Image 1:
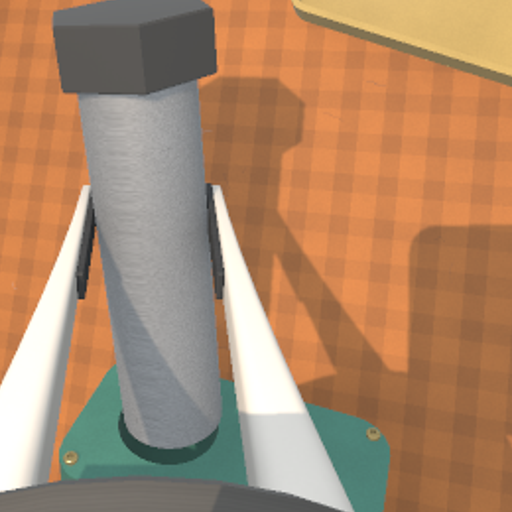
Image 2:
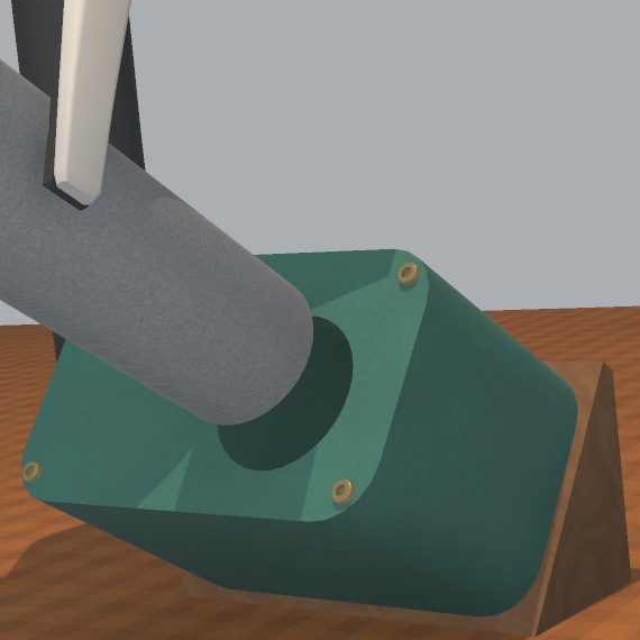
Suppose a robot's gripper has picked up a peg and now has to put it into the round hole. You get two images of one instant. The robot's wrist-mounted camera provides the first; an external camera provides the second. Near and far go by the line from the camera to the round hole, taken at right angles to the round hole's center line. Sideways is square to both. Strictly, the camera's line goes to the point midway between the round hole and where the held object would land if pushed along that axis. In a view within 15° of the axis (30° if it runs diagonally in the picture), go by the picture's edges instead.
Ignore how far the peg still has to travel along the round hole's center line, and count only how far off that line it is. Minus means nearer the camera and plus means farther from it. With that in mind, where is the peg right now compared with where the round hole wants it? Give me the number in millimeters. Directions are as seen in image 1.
-4.6 mm

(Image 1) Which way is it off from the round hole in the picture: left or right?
Right

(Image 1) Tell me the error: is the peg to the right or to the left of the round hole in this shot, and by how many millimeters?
To the right, 1.3 millimeters

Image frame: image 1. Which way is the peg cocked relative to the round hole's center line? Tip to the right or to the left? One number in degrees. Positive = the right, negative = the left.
6

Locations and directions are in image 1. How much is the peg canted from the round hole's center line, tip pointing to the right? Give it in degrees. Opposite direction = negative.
6

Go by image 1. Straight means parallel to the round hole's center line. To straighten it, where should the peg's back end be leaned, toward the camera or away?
It should be leaned toward the camera.
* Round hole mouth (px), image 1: (168, 422)
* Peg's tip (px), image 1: (173, 411)
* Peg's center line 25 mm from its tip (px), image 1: (165, 340)
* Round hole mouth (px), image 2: (283, 391)
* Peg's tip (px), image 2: (243, 349)
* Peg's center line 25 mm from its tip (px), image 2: (157, 290)
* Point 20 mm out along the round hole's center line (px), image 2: (209, 343)
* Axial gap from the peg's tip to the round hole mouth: 9.6 mm
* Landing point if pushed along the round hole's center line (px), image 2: (278, 372)
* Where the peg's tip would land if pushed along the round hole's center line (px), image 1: (172, 435)
